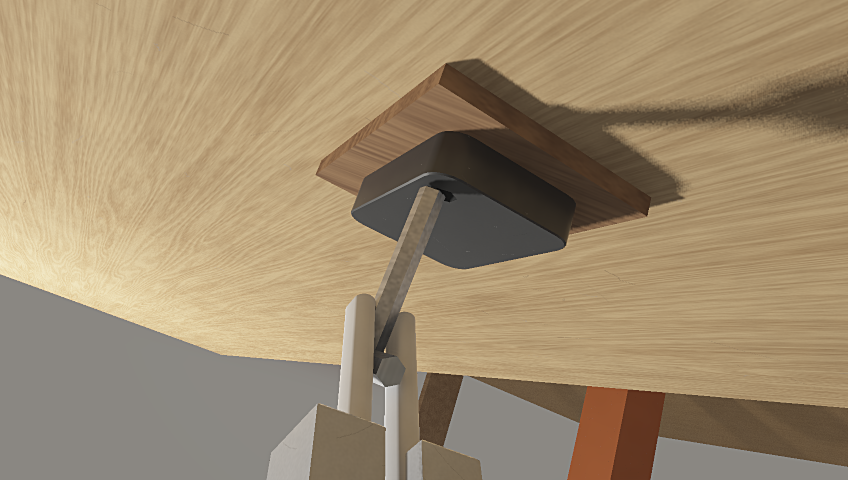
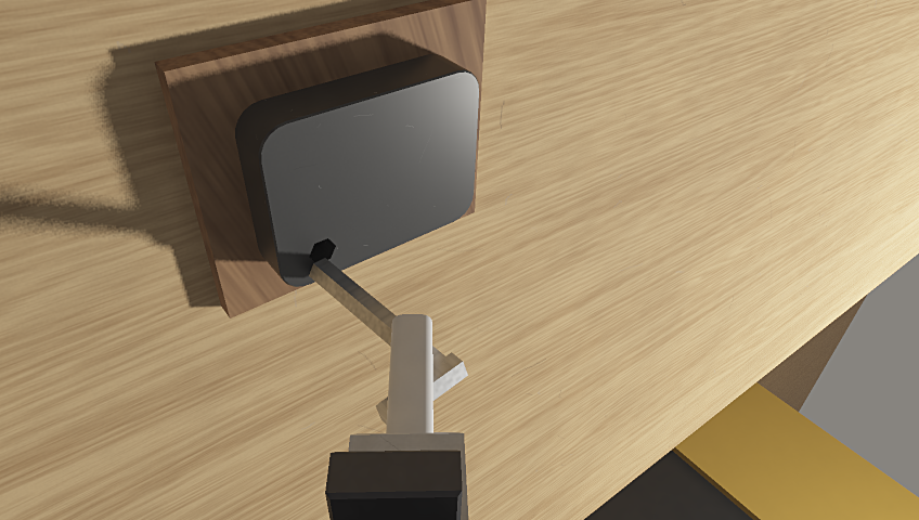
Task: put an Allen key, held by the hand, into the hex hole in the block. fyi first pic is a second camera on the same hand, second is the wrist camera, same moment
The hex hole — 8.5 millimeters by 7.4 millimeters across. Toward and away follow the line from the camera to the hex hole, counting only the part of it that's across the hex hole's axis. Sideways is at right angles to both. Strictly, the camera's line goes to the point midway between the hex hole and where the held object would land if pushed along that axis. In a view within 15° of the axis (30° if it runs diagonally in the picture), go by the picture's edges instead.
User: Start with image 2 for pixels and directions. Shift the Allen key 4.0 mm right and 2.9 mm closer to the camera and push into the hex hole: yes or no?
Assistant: No. Swing the Allen key's back end 5° left and 3° closer to the camera, pivoting on its leading end. Then make that move, and push it straight in.
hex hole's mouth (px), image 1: (443, 195)
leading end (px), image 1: (433, 190)
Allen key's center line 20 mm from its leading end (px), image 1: (407, 254)
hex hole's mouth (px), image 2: (322, 251)
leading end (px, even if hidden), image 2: (319, 269)
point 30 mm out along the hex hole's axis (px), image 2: (381, 312)
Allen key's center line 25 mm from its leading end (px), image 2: (375, 316)
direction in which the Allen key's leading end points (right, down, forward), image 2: [-0.70, -0.48, 0.53]
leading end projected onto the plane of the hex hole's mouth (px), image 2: (317, 266)
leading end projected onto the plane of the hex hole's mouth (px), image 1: (434, 186)

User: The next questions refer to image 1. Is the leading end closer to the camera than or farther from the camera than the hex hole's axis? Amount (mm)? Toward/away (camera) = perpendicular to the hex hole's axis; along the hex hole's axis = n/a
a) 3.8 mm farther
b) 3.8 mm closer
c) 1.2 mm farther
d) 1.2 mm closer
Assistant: b

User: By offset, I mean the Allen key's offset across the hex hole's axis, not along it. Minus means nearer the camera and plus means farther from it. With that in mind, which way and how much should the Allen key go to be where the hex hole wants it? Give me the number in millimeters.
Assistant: +3.8 mm

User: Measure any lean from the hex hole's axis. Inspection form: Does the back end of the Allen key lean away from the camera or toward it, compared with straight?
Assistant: The back end leans 5° away from the camera.
